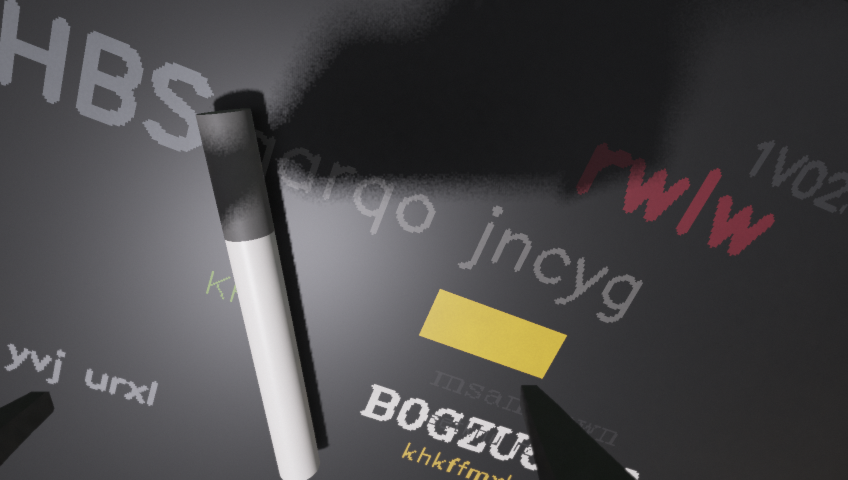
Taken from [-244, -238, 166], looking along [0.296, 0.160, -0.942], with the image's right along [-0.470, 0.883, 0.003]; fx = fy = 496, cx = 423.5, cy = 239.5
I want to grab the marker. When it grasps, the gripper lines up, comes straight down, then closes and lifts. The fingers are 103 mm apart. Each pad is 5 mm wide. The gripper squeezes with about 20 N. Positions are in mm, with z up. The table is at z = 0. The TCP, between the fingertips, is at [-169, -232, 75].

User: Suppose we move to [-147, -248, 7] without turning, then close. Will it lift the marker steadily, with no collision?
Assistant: Yes.

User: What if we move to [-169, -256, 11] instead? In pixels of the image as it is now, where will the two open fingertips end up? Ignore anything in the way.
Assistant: [115, 249] and [424, 245]

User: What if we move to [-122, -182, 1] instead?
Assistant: [276, 416] and [531, 412]
